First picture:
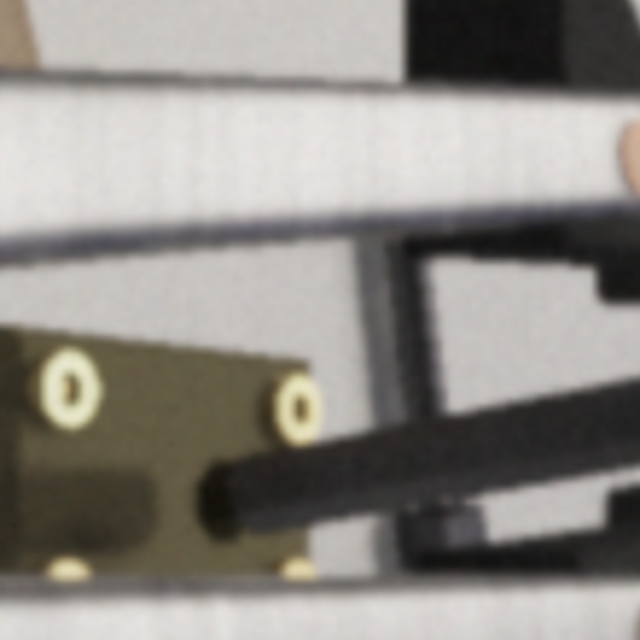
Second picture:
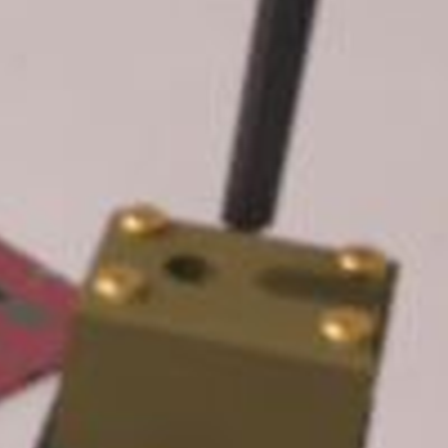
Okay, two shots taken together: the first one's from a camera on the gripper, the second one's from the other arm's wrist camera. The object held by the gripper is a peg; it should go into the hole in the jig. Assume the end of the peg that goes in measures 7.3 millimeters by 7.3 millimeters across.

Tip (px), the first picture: (257, 495)
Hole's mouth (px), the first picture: (224, 502)
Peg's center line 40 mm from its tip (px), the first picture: (624, 425)
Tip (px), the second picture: (247, 216)
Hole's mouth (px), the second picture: (192, 268)
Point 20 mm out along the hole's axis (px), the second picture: (219, 144)
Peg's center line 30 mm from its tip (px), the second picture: (282, 29)
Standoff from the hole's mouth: 10 mm
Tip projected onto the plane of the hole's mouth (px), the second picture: (233, 277)
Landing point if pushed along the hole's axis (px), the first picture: (182, 496)
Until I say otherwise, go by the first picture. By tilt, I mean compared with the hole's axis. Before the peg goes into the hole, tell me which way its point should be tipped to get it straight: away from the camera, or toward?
Away
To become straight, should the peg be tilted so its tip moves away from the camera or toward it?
It should be tilted so its tip moves away from the camera.
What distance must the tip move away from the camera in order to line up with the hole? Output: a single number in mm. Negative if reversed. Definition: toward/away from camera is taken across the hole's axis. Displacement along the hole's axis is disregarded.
6
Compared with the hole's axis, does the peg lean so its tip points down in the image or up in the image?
Down
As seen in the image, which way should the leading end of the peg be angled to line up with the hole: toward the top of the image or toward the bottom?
top
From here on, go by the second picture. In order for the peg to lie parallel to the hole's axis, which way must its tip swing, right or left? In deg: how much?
Left, 2°
